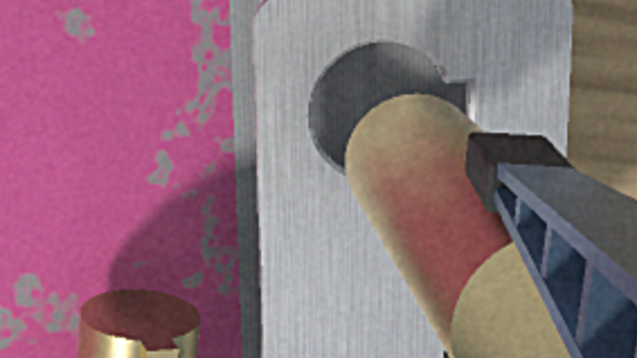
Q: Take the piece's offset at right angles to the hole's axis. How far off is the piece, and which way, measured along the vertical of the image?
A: 3.8 mm toward the bottom

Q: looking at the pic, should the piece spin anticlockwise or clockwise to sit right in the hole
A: anticlockwise

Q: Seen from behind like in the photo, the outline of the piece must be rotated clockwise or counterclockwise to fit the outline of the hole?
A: counterclockwise

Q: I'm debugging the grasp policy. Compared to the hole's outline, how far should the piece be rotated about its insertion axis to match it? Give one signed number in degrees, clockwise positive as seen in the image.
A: -5°

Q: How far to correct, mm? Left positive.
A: 0.9 mm

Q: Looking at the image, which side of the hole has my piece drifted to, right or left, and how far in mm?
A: Right, 0.9 mm

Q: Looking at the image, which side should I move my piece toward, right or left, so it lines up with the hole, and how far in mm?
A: Left, 0.9 mm
